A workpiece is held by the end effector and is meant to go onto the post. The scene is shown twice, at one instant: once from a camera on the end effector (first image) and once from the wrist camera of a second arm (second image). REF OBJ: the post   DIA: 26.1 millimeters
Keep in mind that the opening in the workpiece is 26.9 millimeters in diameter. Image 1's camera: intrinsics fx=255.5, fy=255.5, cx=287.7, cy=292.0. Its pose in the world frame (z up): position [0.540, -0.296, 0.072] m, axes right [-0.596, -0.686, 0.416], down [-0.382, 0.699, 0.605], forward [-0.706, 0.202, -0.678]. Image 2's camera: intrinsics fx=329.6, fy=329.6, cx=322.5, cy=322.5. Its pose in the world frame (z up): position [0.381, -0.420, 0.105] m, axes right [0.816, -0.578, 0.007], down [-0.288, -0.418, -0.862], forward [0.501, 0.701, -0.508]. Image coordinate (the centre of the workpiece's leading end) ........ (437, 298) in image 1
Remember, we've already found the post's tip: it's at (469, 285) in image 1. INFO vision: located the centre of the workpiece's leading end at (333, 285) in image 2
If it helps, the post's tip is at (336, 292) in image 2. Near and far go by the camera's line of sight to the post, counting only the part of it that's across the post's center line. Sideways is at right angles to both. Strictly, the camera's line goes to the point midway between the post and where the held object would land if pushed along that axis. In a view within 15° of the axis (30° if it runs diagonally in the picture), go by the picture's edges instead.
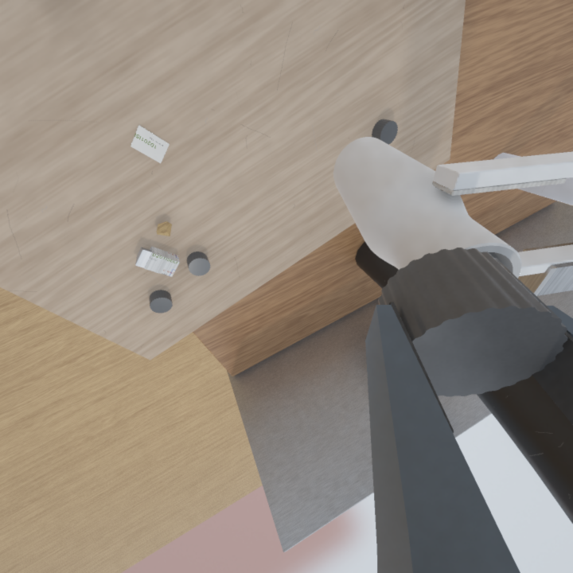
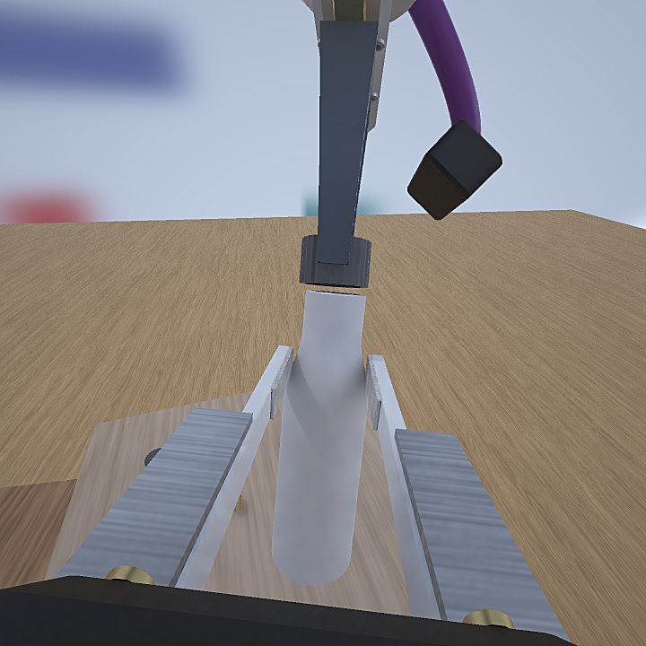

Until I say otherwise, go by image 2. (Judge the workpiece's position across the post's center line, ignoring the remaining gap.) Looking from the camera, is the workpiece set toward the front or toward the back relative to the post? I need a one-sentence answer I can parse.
It is set toward the back.

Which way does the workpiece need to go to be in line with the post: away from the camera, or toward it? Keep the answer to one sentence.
It needs to go toward the camera.

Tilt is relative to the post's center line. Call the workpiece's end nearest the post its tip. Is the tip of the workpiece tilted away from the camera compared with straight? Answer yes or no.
no

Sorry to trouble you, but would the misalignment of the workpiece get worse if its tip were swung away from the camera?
No

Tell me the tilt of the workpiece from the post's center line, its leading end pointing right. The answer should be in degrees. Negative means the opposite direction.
1
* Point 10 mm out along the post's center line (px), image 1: (492, 310)
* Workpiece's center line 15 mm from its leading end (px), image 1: (463, 341)
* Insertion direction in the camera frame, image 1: [-0.02, -0.63, 0.78]
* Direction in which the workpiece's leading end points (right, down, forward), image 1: [0.04, -0.65, 0.76]
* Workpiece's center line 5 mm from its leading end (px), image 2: (334, 274)
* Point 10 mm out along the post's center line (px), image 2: (338, 269)
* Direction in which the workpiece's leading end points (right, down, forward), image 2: [-0.07, 1.00, 0.06]
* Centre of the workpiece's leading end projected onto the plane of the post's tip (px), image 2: (332, 291)
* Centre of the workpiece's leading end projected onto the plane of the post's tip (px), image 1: (432, 291)
